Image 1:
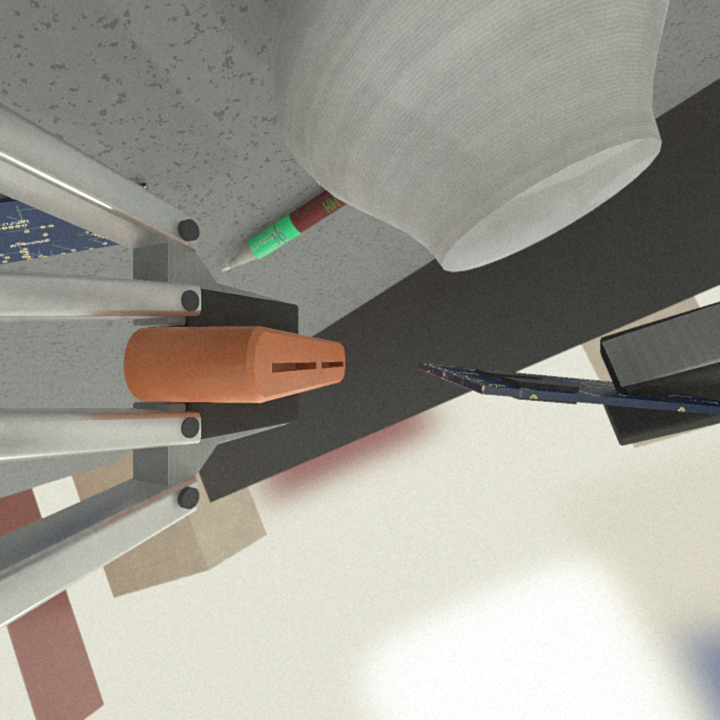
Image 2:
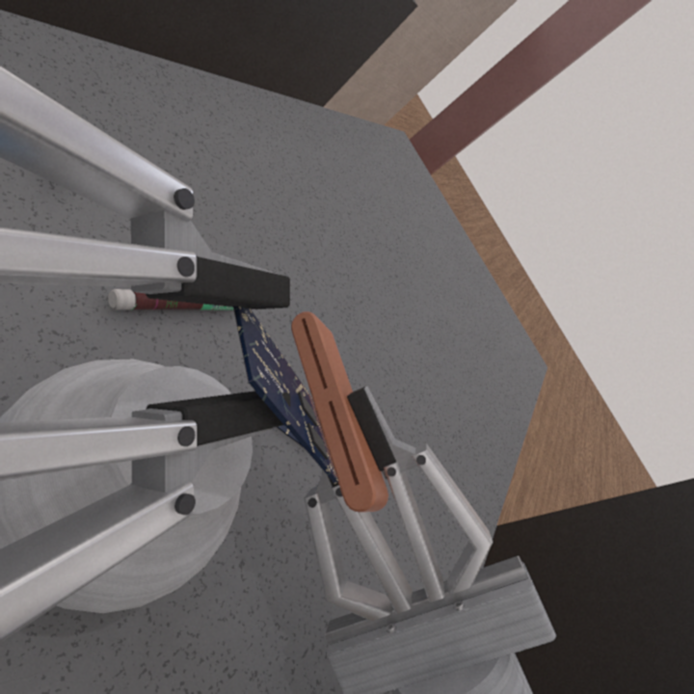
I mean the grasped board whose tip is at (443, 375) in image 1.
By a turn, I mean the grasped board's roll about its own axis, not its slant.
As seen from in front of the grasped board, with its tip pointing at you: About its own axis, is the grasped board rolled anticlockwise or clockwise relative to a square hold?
clockwise
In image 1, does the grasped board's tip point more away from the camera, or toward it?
toward
